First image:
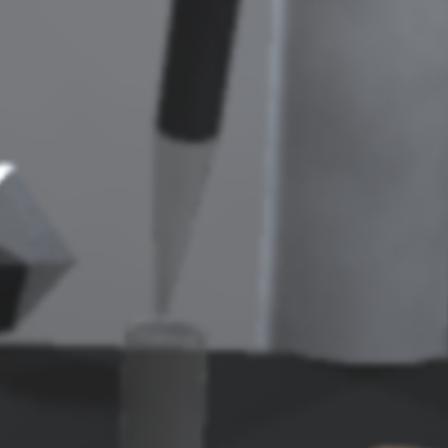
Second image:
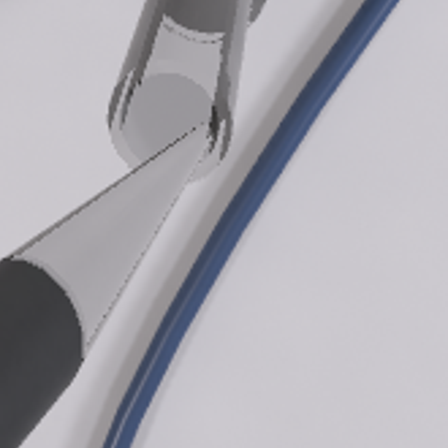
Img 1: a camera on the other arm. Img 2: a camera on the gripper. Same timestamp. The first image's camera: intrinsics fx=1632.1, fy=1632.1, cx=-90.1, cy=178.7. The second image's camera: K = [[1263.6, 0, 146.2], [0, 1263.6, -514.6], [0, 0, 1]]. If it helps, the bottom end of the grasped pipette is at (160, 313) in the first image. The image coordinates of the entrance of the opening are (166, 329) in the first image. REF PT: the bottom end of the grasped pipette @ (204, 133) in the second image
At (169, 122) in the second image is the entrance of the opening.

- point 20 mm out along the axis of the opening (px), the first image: (171, 229)
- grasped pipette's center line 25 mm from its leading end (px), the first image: (176, 203)
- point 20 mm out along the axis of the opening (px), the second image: (147, 212)
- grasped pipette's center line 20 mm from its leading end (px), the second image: (130, 214)
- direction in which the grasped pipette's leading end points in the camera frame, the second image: [0.45, 0.02, 0.89]
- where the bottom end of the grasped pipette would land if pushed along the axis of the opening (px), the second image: (206, 125)
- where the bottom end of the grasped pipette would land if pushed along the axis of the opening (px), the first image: (160, 323)
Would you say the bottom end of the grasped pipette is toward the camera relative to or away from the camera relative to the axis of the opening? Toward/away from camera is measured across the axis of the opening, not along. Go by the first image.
away
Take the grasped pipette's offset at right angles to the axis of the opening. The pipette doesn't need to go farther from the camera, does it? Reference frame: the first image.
No, it doesn't.
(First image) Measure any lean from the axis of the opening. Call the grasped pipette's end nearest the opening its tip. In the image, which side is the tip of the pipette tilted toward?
Left
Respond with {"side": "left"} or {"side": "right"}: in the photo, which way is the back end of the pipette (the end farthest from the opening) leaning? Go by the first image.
{"side": "right"}
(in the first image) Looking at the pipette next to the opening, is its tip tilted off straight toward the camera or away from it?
Its tip is tilted off away from the camera.
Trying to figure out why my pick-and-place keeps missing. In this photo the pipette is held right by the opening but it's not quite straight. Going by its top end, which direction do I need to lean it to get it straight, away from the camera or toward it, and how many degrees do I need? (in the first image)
Away from the camera, 18.0°
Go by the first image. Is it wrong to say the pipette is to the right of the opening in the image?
Yes
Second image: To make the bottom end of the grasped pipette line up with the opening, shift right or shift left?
left
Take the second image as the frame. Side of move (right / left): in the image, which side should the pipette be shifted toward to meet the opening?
Left
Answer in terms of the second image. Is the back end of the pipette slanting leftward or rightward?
It slants leftward.
